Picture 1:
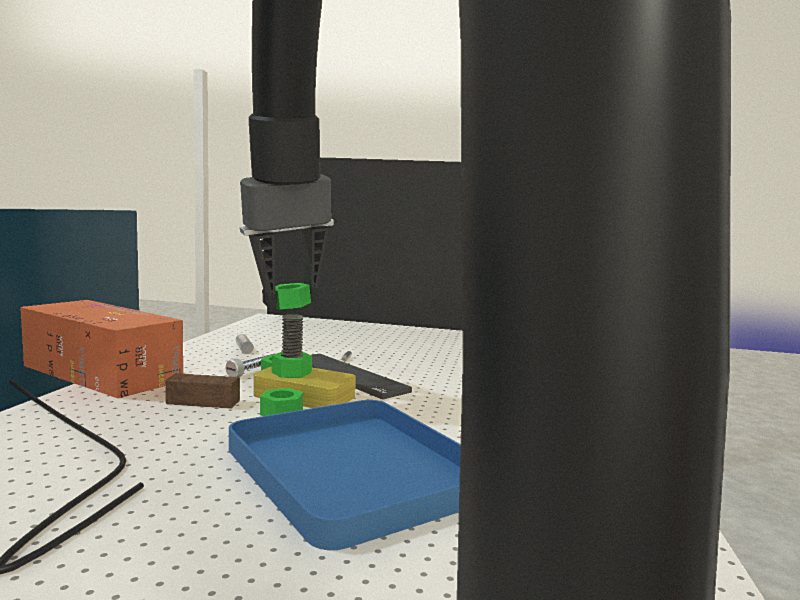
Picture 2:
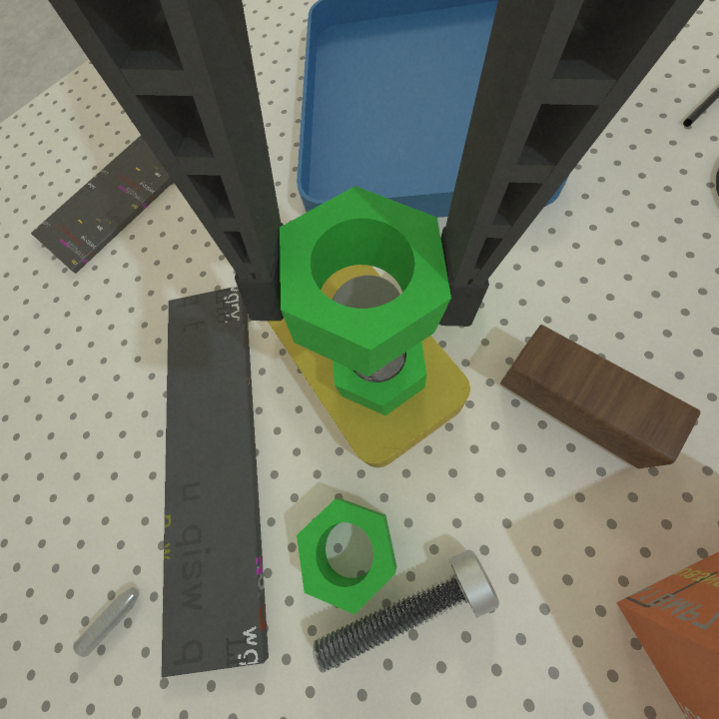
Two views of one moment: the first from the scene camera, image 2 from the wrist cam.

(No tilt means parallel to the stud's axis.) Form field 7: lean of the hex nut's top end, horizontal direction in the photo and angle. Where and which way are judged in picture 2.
Right, 7°
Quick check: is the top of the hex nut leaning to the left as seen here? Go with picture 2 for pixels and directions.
No.
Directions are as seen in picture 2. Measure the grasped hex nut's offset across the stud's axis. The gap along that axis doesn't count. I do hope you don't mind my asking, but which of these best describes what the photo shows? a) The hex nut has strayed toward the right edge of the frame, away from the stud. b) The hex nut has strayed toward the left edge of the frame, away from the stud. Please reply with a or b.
b
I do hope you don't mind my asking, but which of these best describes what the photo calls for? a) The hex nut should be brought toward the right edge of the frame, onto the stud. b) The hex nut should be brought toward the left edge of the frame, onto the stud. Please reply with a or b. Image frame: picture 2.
a
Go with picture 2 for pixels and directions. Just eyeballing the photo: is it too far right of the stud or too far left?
It's too far left.
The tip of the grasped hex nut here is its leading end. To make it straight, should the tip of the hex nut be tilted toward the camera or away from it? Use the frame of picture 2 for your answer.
The tip should be tilted 2° toward the camera.
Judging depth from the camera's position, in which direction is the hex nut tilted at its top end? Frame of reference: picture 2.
Toward the camera's position
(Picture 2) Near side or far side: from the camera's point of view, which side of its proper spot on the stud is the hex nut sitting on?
Near side
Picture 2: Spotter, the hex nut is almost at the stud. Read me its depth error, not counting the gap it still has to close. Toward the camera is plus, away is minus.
+5 mm
